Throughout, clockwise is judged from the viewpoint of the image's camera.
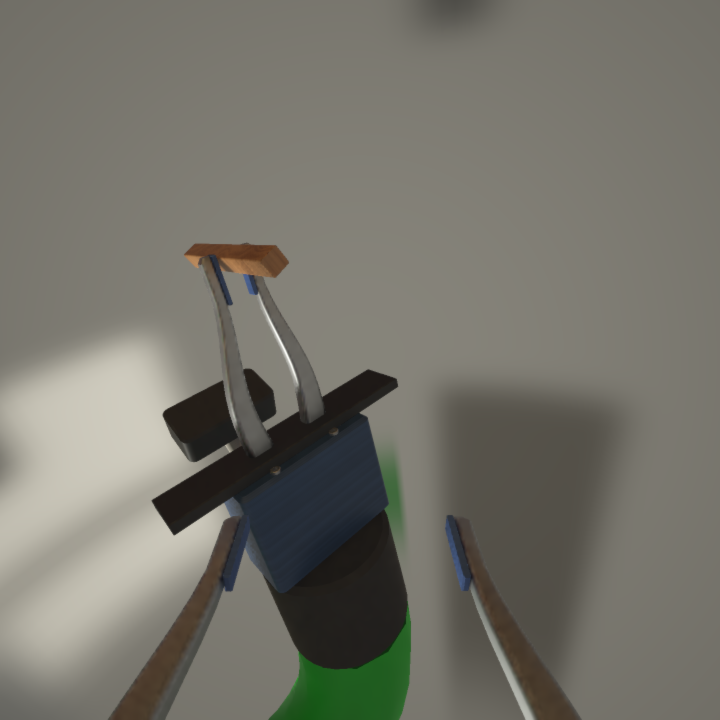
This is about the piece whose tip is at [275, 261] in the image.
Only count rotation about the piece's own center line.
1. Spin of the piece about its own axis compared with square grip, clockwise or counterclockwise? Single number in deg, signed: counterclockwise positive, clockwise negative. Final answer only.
25
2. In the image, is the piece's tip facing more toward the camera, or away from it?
Toward
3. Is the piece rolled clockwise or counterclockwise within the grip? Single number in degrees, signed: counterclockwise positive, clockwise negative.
25
